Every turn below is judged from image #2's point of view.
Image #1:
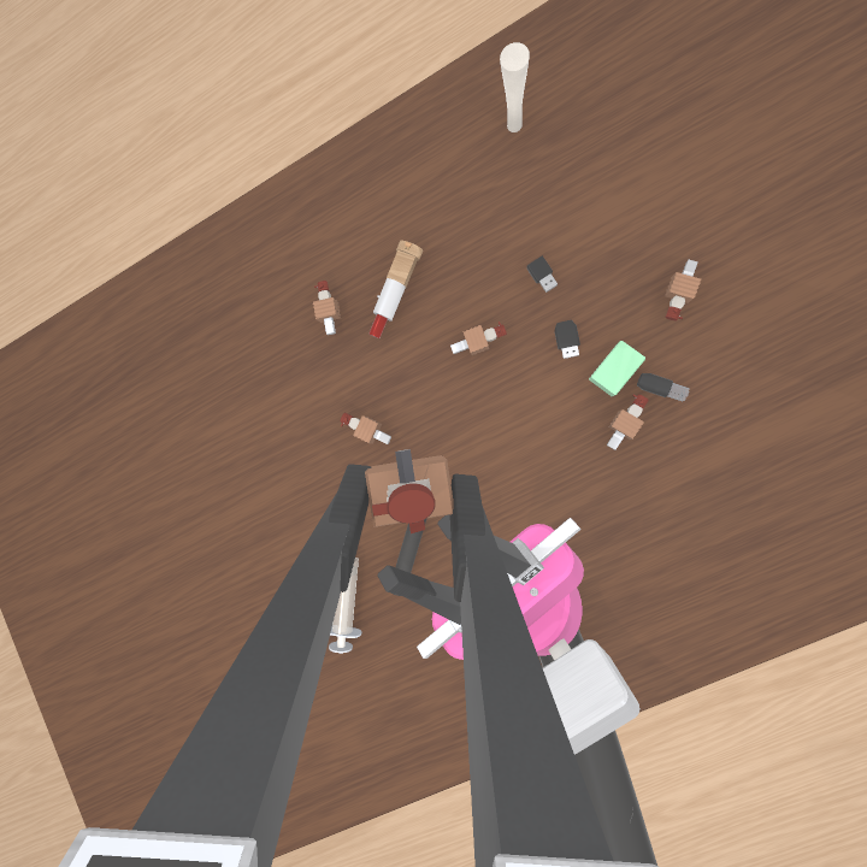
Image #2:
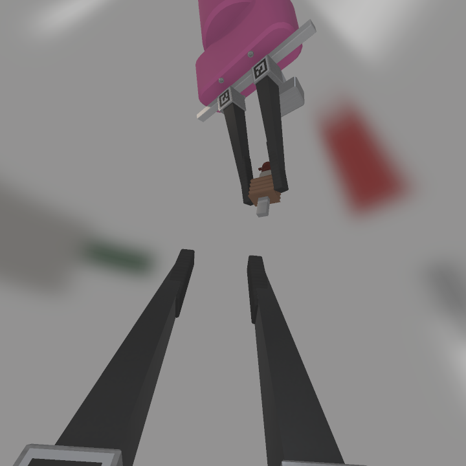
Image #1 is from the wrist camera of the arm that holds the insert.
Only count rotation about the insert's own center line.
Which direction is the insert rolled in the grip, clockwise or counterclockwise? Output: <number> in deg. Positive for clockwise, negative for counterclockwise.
14.2
